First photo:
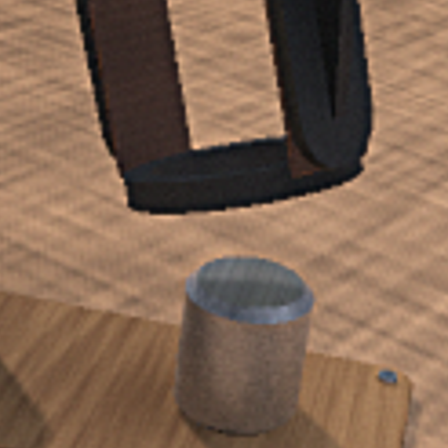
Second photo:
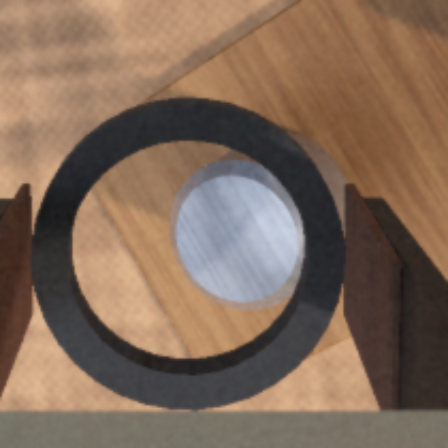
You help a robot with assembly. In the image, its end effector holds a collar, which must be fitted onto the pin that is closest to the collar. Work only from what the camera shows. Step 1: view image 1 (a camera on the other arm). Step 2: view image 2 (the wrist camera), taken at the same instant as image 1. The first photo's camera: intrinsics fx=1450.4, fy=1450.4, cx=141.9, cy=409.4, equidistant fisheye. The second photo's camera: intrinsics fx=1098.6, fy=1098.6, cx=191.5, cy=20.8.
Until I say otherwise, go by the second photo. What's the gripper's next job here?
Swing the collar's back end 21.6° to the left, pivoting on its leading end. Shift the collar 4.6 mm toward the bottom of the picture. Then guide it straight on.
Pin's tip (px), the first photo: (251, 281)
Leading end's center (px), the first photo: (245, 187)
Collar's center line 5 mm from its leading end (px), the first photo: (241, 158)
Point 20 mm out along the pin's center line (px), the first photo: (264, 180)
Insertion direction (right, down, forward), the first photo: [-0.08, 0.83, 0.55]
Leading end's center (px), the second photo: (188, 246)
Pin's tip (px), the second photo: (235, 239)
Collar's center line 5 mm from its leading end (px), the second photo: (188, 258)
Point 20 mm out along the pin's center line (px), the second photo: (187, 279)
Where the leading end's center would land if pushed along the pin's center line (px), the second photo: (236, 209)
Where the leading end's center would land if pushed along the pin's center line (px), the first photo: (233, 288)

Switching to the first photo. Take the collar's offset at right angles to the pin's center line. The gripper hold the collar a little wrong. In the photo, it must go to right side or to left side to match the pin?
Right side

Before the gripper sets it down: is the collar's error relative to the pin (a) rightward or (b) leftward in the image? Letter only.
b
